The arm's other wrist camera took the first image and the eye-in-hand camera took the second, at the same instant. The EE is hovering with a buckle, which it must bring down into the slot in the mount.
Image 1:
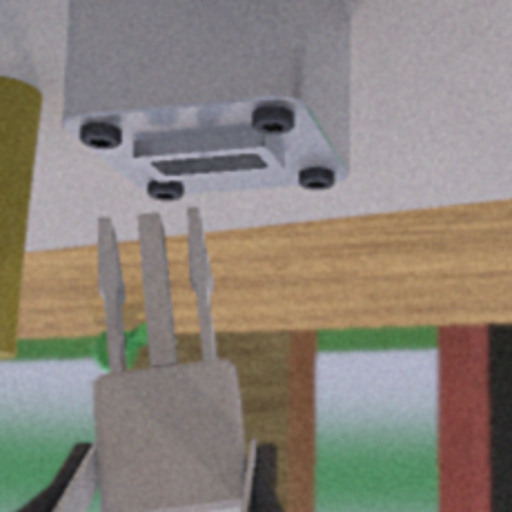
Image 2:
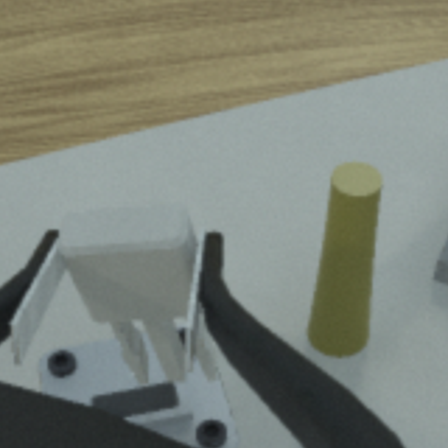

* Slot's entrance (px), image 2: (135, 401)
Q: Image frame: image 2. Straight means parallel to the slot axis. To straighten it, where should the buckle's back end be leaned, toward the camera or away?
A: It should be leaned away from the camera.
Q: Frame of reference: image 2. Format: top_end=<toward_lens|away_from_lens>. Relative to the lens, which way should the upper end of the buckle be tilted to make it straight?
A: top_end=away_from_lens
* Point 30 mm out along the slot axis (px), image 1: (204, 351)
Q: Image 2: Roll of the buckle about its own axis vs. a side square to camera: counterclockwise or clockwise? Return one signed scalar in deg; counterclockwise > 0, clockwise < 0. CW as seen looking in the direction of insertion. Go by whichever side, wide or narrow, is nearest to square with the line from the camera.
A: -21
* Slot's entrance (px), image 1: (209, 165)
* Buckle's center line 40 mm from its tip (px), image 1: (173, 465)
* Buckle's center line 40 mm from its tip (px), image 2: (132, 254)
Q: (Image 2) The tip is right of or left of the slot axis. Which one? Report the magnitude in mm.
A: Right, 9.4 mm
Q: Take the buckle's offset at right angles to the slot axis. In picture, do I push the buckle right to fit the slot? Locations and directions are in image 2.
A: No
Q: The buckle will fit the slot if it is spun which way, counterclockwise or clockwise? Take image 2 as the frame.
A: counterclockwise
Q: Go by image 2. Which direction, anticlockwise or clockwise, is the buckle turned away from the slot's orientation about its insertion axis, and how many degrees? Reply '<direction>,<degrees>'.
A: clockwise,15
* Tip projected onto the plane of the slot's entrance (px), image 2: (180, 394)
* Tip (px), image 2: (177, 369)
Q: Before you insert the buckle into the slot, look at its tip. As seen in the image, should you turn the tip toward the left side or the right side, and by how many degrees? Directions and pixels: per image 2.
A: The left side, 9 degrees
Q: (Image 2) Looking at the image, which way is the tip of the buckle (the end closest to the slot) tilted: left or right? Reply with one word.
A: right
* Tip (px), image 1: (151, 220)
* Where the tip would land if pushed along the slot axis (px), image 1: (152, 168)
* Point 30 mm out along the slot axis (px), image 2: (121, 307)
